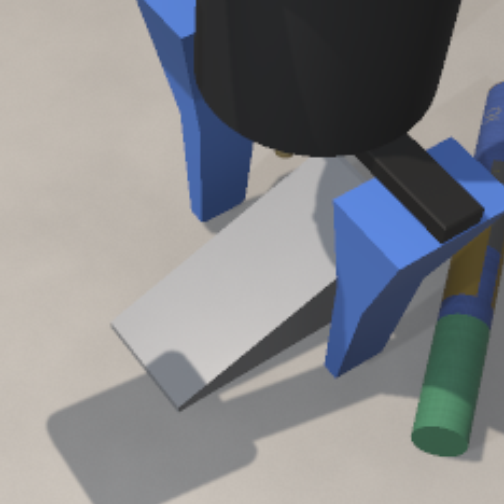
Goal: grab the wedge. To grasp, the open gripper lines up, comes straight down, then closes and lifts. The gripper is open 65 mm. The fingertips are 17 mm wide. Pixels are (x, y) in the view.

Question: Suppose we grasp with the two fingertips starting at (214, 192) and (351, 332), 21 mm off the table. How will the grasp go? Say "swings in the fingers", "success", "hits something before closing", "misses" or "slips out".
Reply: success
